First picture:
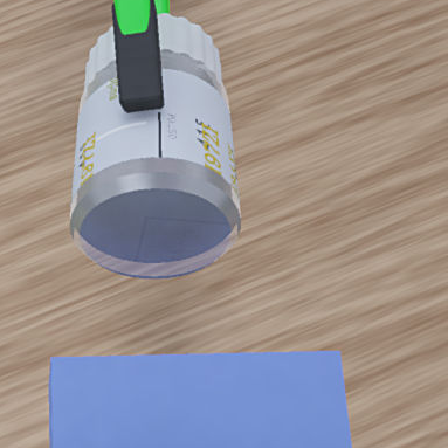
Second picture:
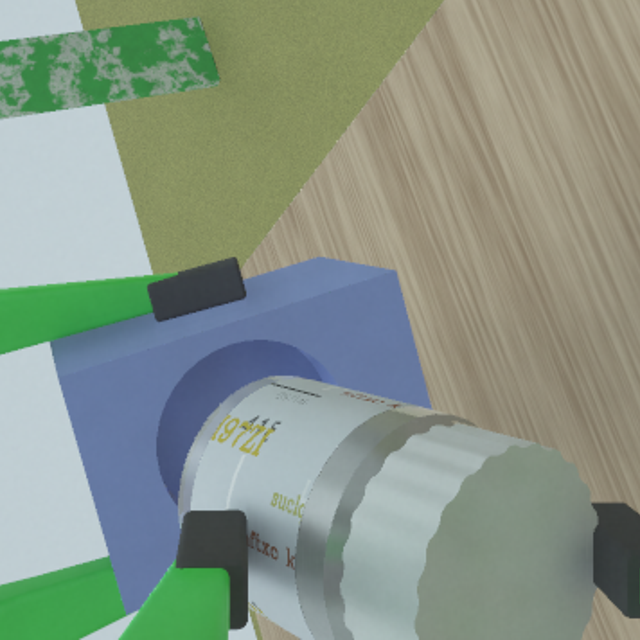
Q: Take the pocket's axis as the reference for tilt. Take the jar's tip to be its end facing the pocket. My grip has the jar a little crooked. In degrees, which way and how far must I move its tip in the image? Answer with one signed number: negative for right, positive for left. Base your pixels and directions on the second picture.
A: -21°
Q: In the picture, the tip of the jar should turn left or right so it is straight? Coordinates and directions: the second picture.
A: right
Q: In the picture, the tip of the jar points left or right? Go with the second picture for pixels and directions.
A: left
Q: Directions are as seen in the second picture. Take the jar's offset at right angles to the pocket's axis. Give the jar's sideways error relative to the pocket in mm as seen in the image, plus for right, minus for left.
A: -4.4 mm
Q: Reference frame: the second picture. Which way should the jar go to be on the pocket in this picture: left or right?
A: right
